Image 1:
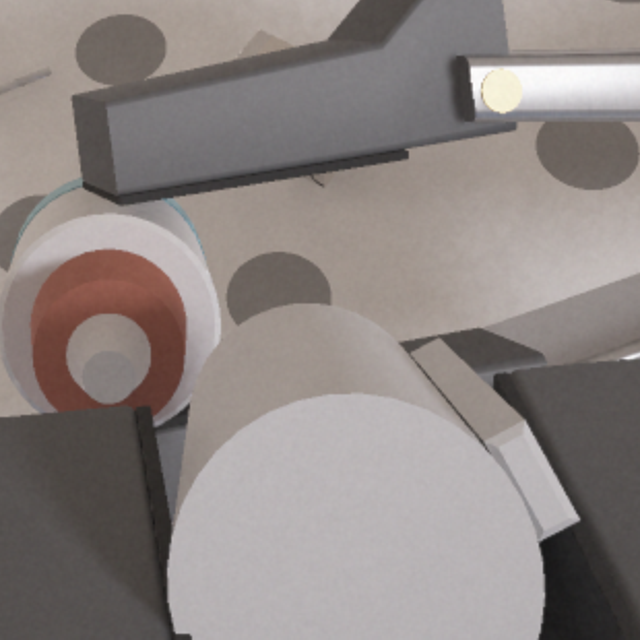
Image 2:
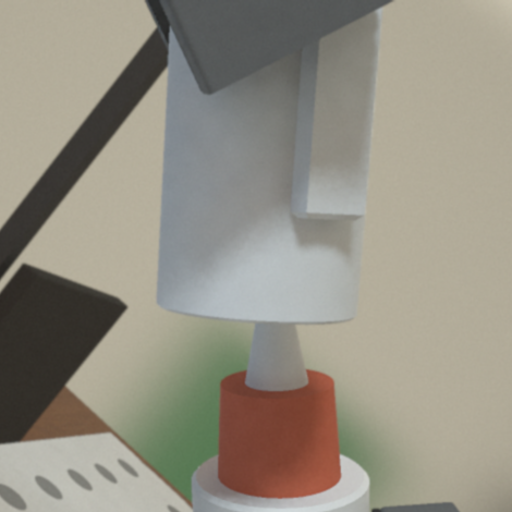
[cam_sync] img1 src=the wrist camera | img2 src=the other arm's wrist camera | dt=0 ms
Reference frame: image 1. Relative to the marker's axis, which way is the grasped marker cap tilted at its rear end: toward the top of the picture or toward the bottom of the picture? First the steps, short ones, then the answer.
Leading end at (309, 425)
30 mm back along its center line: (333, 507)
If it were straight, that would be at (367, 554)
The difference has a component of 45.4 px toward the top of the picture
At about 15.47 px/mm, that's 45.4 / 15.47 = 2.9 mm
Its rear end leans asin(2.9 / 30) = 6° that way, so its leading end points toward the bottom of the picture
Answer: up
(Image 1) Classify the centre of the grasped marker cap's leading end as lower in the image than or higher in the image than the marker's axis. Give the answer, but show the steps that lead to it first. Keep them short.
Leading end at (309, 425), marker at (108, 377)
Gap along the axis ≈ 4.5 mm
Pushed straight on, it lands at (303, 410)
Its miss has a component of 33.3 px toward the bottom of the picture
Scale that way ≈ 11.67 px/mm
Offset = 33.3 / 11.67 = 2.9 mm
Answer: lower
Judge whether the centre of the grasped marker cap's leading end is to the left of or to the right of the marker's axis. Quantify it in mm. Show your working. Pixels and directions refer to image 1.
Leading end at (309, 425), marker at (108, 377)
Gap along the axis ≈ 4.5 mm
Pushed straight on, it lands at (303, 410)
Its miss has a component of 194.4 px right
Scale that way ≈ 11.76 px/mm
Offset = 194.4 / 11.76 = 16.5 mm
Answer: right, 16.5 mm
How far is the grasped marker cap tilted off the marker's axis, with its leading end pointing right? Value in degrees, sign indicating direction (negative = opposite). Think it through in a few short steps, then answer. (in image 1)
Leading end at (309, 425)
30 mm back along its center line: (333, 507)
If it were straight, that would be at (367, 554)
The difference has a component of 34.4 px left
At about 15.62 px/mm, that's 34.4 / 15.62 = 2.2 mm
Its rear end leans asin(2.2 / 30) = 4° that way, so its leading end points right
Answer: 4
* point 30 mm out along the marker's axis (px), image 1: (109, 488)
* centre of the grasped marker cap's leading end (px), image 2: (255, 310)
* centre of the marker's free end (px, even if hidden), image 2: (275, 318)
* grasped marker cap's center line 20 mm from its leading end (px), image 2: (268, 105)
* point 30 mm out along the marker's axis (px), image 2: (268, 57)
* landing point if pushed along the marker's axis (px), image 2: (256, 353)
